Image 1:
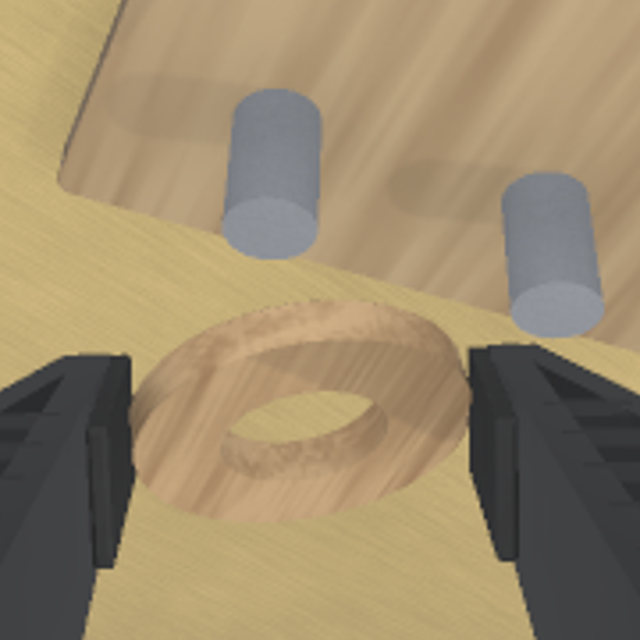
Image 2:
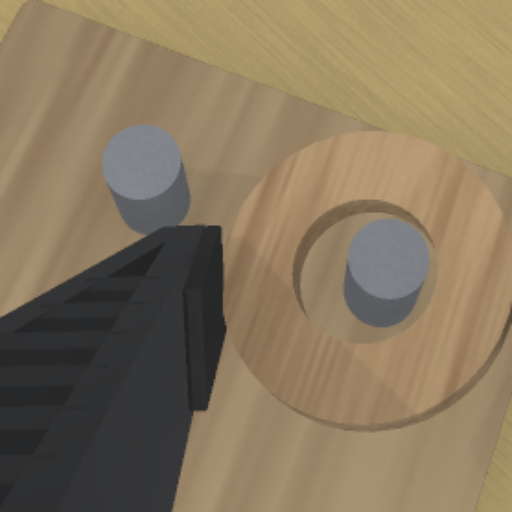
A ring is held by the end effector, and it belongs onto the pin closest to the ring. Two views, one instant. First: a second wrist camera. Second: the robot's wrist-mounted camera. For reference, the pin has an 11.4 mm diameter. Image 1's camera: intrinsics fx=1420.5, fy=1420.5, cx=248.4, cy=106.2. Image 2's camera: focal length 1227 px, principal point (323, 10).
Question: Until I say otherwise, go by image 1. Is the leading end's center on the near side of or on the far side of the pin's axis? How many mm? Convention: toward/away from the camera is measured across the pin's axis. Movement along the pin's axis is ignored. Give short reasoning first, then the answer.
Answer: Image 1: leading end at (297, 398), pin at (269, 229)
Image 2: leading end at (370, 281), pin at (388, 258)
Let g be the gap along the axis, d the offset away from image 1's camera, and s the offset to the right in image 1
s ≈ 3.9 mm
In image 1 it looks 16.1 mm out along the axis: 0.76 g + 0.65 d - 0.01 s = 16.1
In image 2 it looks -3.0 mm out along the axis: 0.27 g + 0.94 d - 0.22 s = -3.0
Solving: g = 30.7 mm, d = -11.1 mm
Answer: 11.1 mm to the near side
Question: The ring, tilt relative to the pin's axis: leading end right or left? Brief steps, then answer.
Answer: Leading end at (297, 398)
10 mm back along its center line: (315, 491)
If it were straight, that would be at (293, 490)
The difference has a component of 22.6 px right
At about 10.83 px/mm, that's 22.6 / 10.83 = 2.1 mm
Its tail end leans asin(2.1 / 10) = 12° that way, so its leading end points left
Answer: left
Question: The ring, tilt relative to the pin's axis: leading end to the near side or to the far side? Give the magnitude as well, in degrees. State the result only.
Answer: 2 deg to the near side
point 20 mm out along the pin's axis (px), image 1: (260, 371)
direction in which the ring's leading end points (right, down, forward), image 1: [-0.15, -0.72, 0.68]
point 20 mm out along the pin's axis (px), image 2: (400, 215)
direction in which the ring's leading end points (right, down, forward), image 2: [0.18, 0.47, 0.86]
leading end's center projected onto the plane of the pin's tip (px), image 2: (357, 336)
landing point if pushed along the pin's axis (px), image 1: (307, 168)
